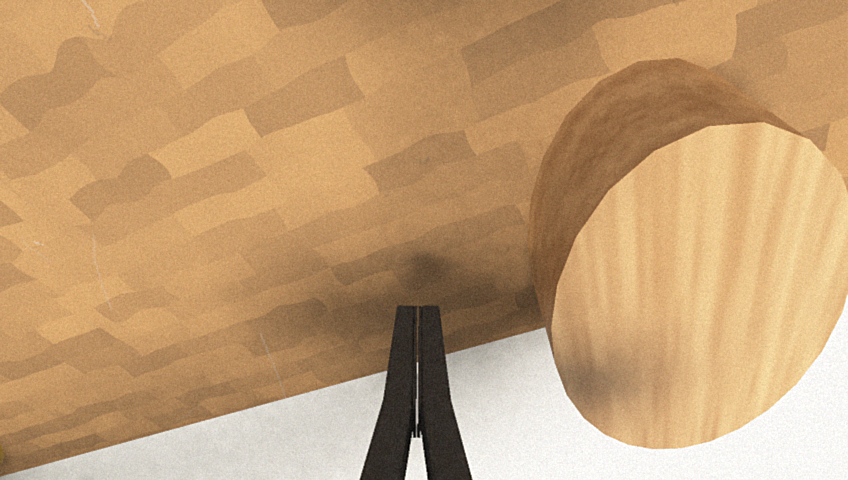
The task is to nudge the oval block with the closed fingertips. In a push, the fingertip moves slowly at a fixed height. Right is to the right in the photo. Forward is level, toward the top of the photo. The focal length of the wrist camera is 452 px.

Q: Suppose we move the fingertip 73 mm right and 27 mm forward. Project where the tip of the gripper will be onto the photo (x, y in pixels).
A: [709, 252]

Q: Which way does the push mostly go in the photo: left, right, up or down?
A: right

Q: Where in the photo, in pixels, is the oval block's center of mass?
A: [663, 292]

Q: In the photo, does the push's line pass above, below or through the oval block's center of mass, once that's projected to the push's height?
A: Above it

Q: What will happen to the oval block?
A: It slides, and turns clockwise by about 35° (seen from above).
